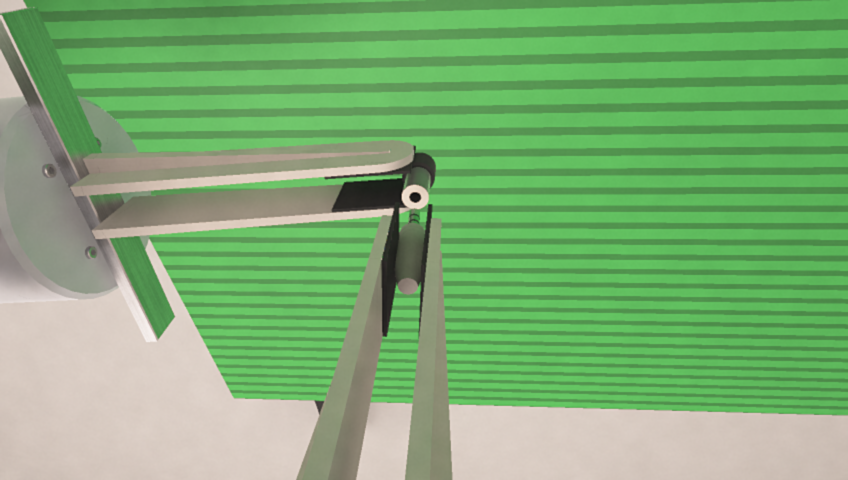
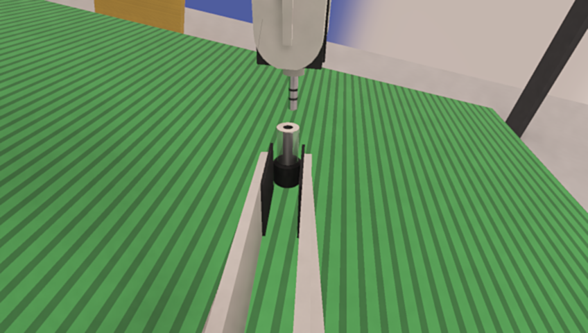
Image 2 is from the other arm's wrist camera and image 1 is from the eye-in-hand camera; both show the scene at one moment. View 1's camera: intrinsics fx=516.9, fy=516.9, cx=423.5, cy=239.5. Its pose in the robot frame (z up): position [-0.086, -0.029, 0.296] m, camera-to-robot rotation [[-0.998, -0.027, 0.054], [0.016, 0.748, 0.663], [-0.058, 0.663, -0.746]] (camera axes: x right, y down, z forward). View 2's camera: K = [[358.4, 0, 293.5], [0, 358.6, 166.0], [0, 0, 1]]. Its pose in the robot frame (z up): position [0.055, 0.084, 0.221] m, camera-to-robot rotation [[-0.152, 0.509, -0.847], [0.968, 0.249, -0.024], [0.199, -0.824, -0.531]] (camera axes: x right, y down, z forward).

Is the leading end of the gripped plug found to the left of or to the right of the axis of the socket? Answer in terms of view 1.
right
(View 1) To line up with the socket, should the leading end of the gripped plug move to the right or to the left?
left
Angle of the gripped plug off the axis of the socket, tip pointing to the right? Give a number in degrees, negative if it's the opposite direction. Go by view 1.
-2
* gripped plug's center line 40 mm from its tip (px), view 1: [407, 286]
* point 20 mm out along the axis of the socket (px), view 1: [410, 227]
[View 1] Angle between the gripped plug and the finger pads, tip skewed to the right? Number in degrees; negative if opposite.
-2
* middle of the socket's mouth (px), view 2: [288, 127]
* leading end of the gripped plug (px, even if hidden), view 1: [414, 212]
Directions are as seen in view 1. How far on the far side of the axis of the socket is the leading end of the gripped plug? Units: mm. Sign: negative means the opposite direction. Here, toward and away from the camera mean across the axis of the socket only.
1.6
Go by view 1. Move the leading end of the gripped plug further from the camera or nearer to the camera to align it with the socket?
nearer
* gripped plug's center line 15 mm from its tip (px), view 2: [293, 70]
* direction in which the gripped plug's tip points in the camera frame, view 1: [0.03, -0.52, 0.85]
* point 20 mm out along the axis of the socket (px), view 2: [288, 77]
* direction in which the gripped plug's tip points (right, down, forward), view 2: [-0.03, 0.87, 0.49]
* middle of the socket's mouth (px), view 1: [415, 197]
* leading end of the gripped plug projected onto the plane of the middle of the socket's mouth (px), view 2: [292, 127]
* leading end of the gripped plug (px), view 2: [292, 109]
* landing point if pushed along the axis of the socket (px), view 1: [416, 201]
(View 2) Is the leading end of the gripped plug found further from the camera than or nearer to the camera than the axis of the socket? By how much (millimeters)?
further, 0.1 mm
